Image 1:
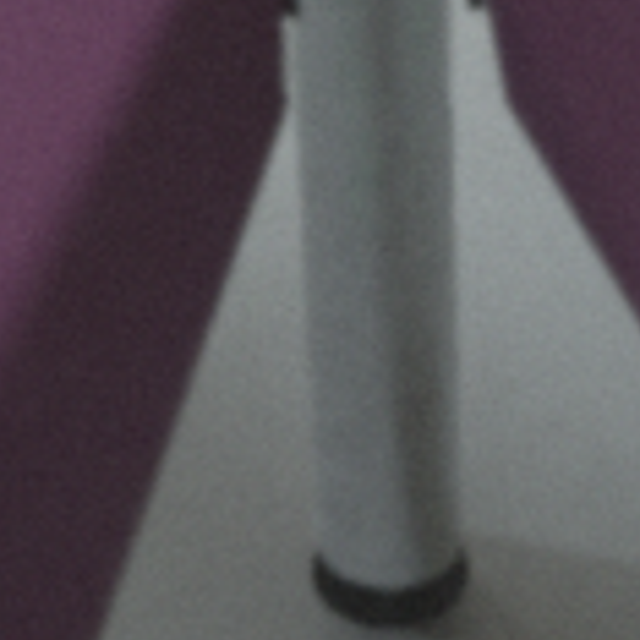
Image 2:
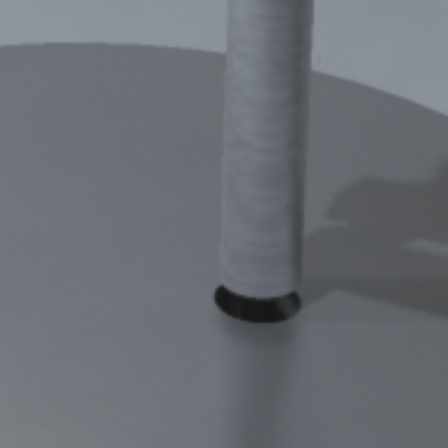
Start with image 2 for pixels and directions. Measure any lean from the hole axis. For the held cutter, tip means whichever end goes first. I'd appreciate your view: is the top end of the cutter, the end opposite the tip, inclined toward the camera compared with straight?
No
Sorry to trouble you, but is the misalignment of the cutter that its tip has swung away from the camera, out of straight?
No
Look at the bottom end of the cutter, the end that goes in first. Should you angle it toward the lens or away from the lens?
away
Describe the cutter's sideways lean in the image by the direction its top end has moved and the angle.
Left, 3°
